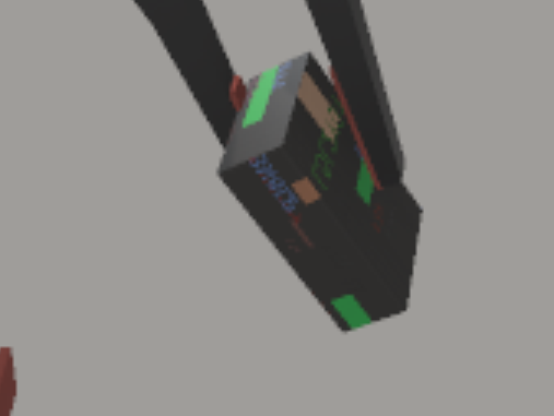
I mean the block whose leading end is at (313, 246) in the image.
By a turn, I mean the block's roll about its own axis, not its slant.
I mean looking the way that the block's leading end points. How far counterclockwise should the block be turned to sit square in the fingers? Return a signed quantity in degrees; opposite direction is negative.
+13
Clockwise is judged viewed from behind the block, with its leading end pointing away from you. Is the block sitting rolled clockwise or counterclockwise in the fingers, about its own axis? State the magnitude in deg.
13° clockwise
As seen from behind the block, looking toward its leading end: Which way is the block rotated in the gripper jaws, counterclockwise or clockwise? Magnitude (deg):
13° clockwise
